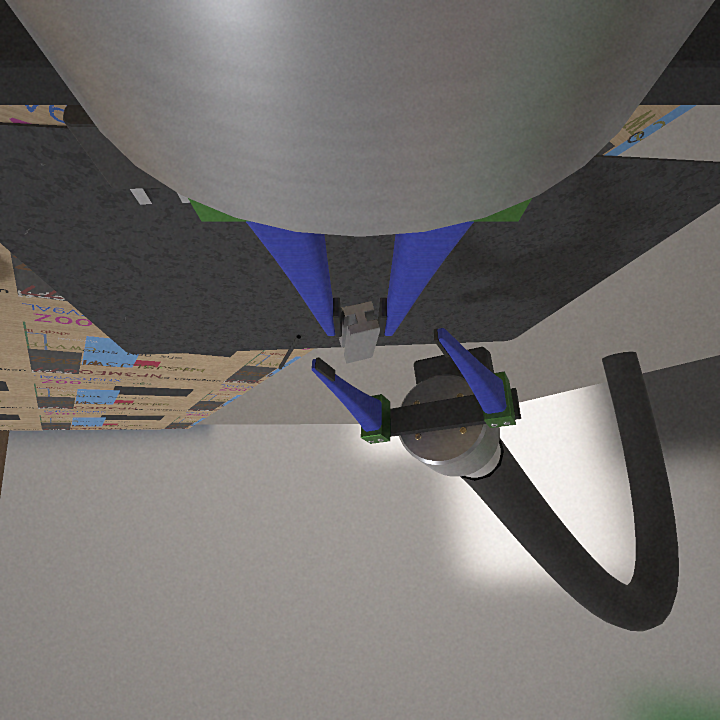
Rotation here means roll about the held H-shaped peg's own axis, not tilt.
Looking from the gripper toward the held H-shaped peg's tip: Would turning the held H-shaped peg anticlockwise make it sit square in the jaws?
no

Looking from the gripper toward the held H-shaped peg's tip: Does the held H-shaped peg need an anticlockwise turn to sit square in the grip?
no

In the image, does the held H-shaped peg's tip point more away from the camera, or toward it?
away
